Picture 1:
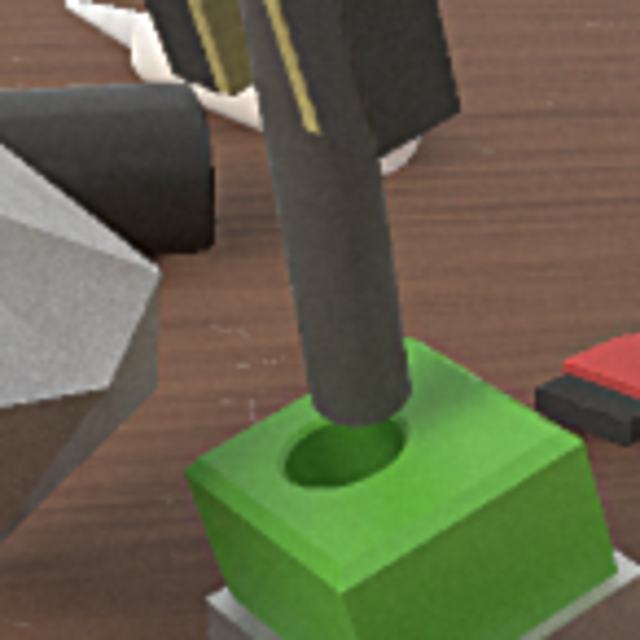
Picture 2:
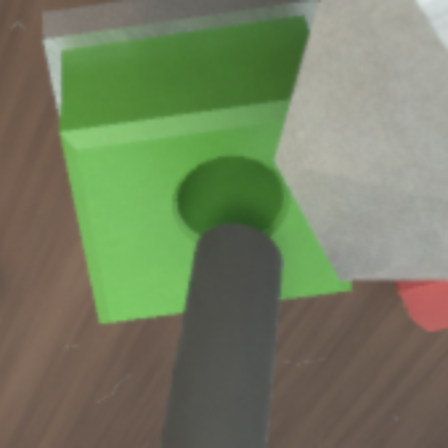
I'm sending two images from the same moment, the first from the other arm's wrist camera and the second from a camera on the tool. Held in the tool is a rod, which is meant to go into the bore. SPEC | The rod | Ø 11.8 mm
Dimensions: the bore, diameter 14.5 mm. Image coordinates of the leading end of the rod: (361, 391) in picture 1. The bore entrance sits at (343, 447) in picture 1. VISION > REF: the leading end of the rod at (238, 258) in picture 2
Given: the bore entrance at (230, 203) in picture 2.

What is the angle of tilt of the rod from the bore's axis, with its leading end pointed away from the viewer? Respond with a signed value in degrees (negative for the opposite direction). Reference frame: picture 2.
-1
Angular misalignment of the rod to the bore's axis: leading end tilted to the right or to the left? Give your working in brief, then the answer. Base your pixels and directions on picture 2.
Leading end at (238, 258)
20 mm back along its center line: (221, 384)
If it were straight, that would be at (260, 380)
The difference has a component of 39.5 px to the left
At about 8.51 px/mm, that's 39.5 / 8.51 = 4.6 mm
Its back end leans asin(4.6 / 20) = 13° that way, so its leading end points to the right
Final answer: right
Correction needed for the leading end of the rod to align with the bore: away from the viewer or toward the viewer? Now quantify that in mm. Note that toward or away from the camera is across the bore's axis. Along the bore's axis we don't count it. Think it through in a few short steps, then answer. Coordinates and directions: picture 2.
Picture 2: leading end at (238, 258), bore at (230, 203)
Picture 1: leading end at (361, 391), bore at (343, 447)
Let g be the gap along the axis, d the offset away from picture 2's camera, and s the offset to the right in picture 2
s ≈ -0.3 mm
In picture 2 it looks 6.9 mm out along the axis: 0.65 g + 0.76 d = 6.9
In picture 1 it looks 4.0 mm across the axis (right is positive): 0.92 d - 0.39 s = 4.0
Solving: g = 5.7 mm, d = 4.2 mm
Final answer: toward, 4.2 mm
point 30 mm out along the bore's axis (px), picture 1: (271, 232)
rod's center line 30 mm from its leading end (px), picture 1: (329, 194)
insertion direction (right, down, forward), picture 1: [0.17, 0.82, 0.54]
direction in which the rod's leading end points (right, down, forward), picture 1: [0.00, 0.74, 0.68]
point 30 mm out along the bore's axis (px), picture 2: (263, 383)
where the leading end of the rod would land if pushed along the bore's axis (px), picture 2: (233, 228)
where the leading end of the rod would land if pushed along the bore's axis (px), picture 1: (374, 430)
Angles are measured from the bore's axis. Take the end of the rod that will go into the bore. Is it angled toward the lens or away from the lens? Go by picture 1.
Away from the lens
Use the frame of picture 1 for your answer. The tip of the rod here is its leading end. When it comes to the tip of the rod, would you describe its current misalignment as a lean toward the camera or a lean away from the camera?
Away
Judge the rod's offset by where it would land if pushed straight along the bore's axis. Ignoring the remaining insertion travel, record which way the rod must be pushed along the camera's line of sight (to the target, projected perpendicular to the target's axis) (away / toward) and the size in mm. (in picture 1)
Toward, 1.4 mm
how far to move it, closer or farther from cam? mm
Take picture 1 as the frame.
closer, 1.4 mm
